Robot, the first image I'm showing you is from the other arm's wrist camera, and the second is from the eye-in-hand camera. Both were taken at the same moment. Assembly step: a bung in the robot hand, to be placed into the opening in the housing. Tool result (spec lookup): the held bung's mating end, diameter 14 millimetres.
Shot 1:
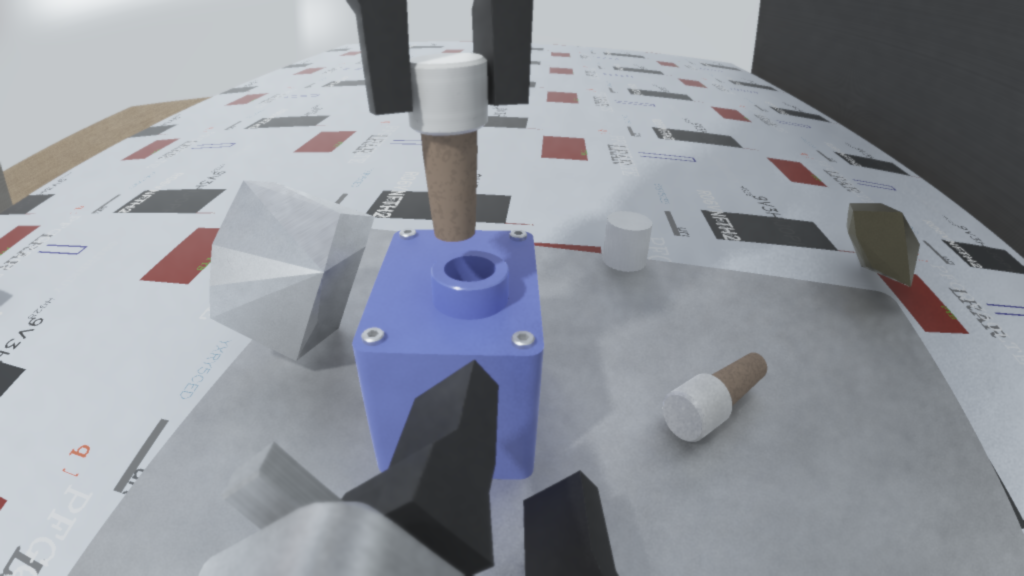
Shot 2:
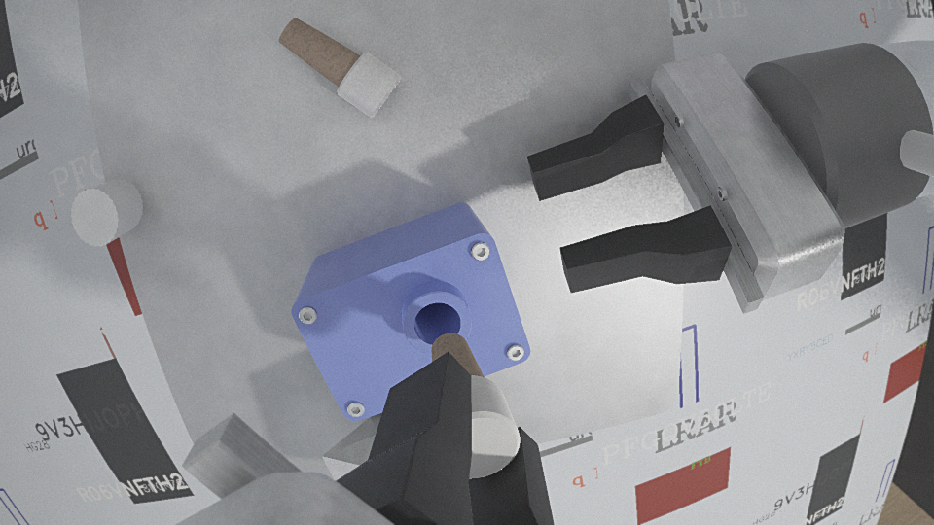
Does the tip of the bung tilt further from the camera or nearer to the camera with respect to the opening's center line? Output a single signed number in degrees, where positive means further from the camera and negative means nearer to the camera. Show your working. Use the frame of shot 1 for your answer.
Tip at (454, 232)
30 mm back along its center line: (448, 124)
If it were straight, that would be at (452, 124)
The difference has a component of 0.3 px nearer to the camera
At about 1.02 px/mm, that's 0.3 / 1.02 = 0.3 mm
Its back end leans asin(0.3 / 30) = 1° that way, so its tip points further from the camera
=> 1

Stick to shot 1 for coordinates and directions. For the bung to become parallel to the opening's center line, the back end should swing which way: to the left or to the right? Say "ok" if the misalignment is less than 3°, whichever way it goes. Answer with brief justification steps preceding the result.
Tip at (454, 232)
30 mm back along its center line: (448, 124)
If it were straight, that would be at (452, 124)
The difference has a component of 4.1 px to the left
At about 4.04 px/mm, that's 4.1 / 4.04 = 1.0 mm
Its back end leans asin(1.0 / 30) = 2° that way, so its tip points to the right
=> ok

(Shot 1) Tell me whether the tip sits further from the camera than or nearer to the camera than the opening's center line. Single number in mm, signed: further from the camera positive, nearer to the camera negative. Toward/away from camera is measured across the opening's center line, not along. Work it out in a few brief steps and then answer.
Shot 1: tip at (454, 232), opening at (469, 268)
Shot 2: tip at (449, 349), opening at (437, 324)
Let g be the gap along the axis, d the offset away from shot 1's camera, and s the offset to the right in shot 1
s ≈ -3.9 mm
In shot 1 it looks 9.7 mm out along the axis: 0.87 g + 0.5 d + 0.01 s = 9.7
In shot 2 it looks 2.0 mm across the axis (right is positive): -0.97 d - 0.24 s = 2.0
Solving: g = 11.8 mm, d = -1.1 mm
=> -1.1

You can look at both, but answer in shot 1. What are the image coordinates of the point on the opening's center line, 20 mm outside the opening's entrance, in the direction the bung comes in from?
(469, 203)

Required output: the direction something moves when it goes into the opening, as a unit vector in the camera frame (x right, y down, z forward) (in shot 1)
[-0.03, 0.85, 0.53]

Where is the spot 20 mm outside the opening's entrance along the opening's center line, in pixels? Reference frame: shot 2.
(443, 353)

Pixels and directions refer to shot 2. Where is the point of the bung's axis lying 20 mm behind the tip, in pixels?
(459, 385)

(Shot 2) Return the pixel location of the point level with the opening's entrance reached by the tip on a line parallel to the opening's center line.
(445, 333)

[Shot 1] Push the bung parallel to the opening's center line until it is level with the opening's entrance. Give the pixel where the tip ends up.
(456, 270)
